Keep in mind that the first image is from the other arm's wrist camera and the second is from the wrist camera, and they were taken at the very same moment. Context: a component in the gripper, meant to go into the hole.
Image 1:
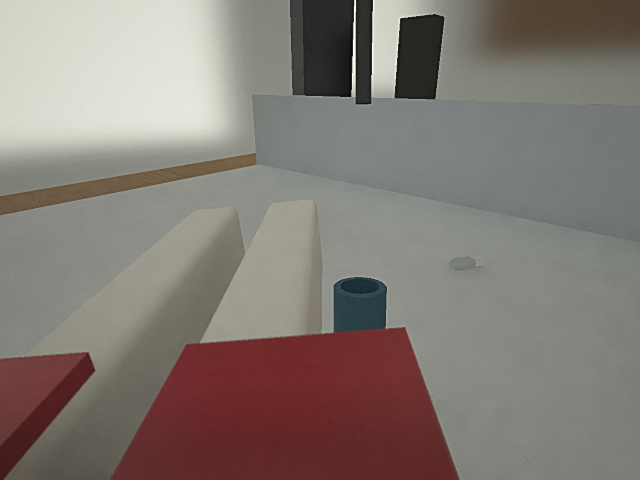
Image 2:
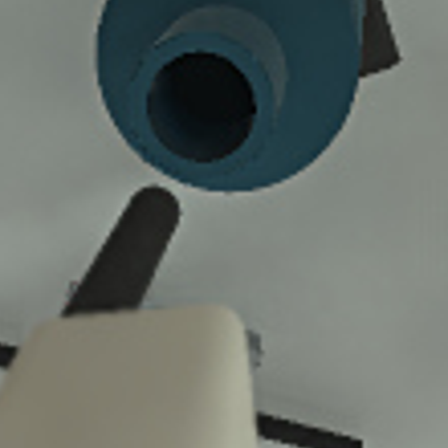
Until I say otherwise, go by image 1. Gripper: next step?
It's lined up and straight, so push it straight in.
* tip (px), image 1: (363, 103)
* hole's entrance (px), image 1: (359, 286)
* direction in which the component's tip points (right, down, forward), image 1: [0.02, 0.97, 0.25]
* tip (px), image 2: (154, 211)
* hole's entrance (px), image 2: (201, 107)
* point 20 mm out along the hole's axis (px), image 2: (186, 134)
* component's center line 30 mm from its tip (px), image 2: (112, 289)
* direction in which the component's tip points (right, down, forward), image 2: [0.05, -0.38, 0.93]
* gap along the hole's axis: 67.3 mm
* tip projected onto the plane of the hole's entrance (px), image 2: (212, 102)
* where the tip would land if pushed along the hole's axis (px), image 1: (361, 287)
